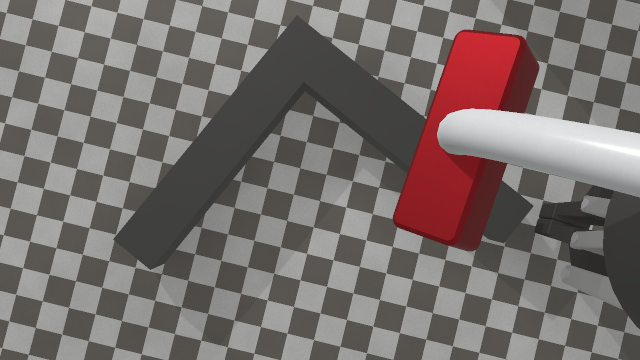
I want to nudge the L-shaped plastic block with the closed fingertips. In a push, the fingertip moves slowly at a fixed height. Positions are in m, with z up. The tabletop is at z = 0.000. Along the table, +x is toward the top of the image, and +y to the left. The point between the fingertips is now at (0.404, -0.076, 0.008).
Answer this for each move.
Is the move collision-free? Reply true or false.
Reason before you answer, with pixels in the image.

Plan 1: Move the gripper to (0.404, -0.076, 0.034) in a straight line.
Path of the gripper's tip: (555, 223) to (580, 226)
Height above the table: 0.008 m to 0.034 m
Nothing is in the way.
Answer: true
